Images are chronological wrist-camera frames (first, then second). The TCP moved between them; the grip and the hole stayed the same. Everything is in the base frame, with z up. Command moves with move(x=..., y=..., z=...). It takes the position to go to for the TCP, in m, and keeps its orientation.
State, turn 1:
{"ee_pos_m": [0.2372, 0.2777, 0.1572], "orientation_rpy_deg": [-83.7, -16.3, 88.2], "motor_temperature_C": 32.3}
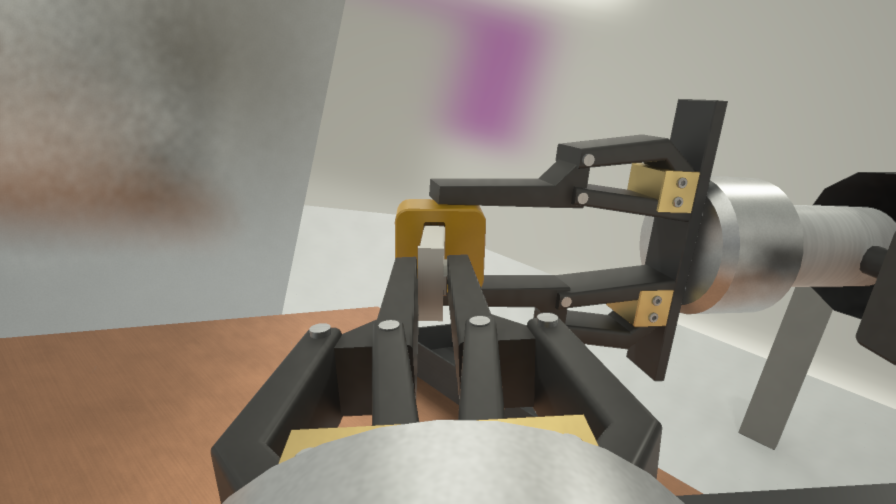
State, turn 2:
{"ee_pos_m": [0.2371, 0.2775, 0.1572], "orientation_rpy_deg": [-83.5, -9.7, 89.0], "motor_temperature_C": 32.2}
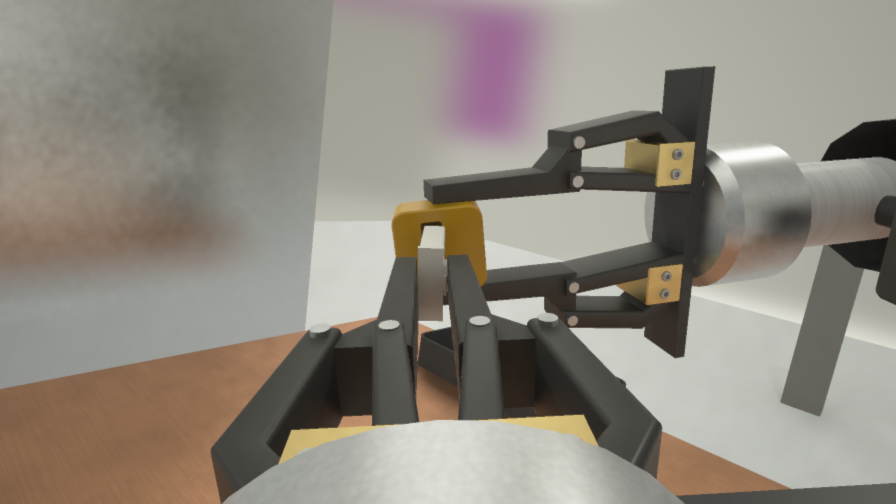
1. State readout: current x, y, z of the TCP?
[0.2371, 0.2775, 0.1572]
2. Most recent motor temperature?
32.2 C
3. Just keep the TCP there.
move(x=0.2371, y=0.2775, z=0.1572)
